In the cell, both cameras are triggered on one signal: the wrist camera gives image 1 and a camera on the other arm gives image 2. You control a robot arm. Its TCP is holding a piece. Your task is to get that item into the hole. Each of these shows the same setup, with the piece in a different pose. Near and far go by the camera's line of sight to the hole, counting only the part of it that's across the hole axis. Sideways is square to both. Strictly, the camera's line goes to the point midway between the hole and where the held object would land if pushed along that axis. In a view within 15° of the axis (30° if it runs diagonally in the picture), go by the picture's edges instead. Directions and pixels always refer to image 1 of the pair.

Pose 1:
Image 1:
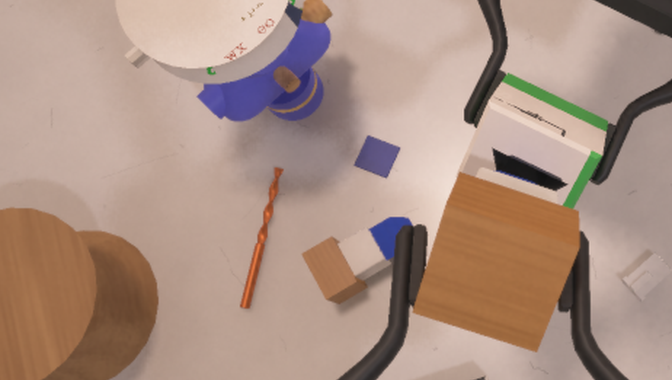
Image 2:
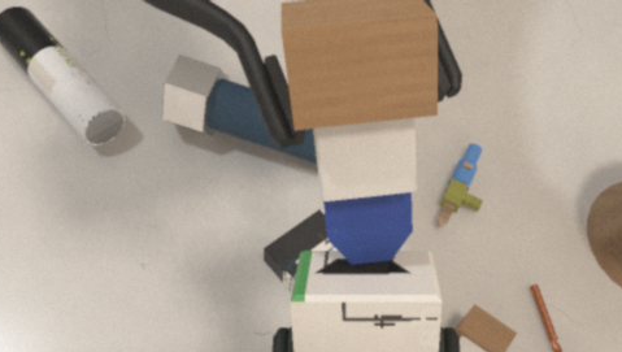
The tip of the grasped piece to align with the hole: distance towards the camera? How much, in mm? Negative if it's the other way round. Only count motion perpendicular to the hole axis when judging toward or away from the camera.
1
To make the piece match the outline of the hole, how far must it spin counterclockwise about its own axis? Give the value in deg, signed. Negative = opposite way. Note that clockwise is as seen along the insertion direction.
-6
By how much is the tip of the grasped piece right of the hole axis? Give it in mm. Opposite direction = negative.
-2
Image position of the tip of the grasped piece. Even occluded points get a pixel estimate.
(514, 181)

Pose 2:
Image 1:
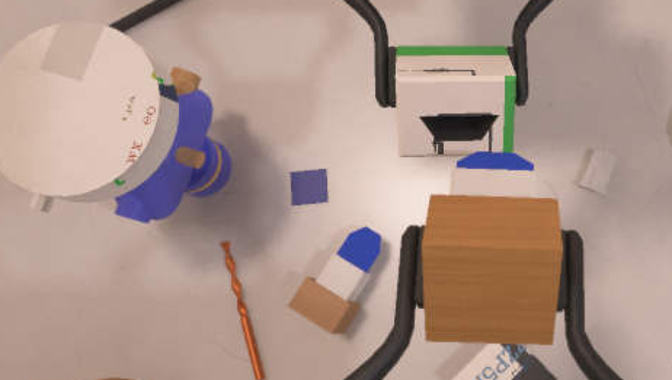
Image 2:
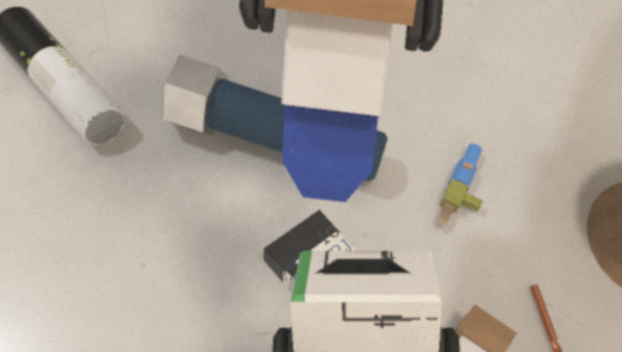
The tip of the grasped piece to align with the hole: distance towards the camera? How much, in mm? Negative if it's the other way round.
2
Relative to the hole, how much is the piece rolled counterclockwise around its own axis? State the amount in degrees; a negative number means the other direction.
0
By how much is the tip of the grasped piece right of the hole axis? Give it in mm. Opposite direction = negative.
7
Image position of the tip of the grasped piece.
(495, 156)

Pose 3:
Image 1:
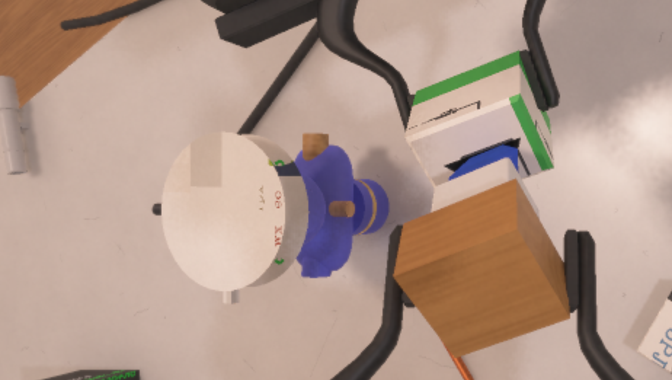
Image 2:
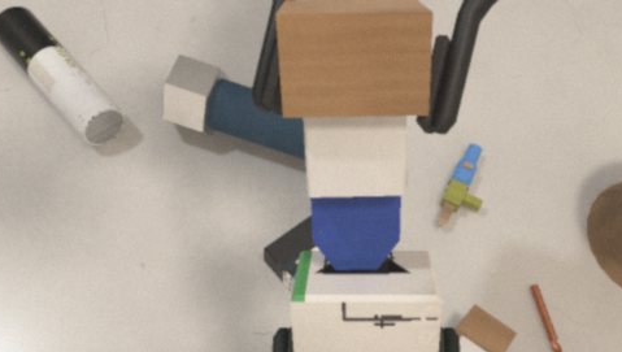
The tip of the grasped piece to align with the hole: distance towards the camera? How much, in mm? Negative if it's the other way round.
-2
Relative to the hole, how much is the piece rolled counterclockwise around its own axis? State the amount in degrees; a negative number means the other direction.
3
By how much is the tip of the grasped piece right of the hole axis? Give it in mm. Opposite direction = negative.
0
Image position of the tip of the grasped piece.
(488, 156)
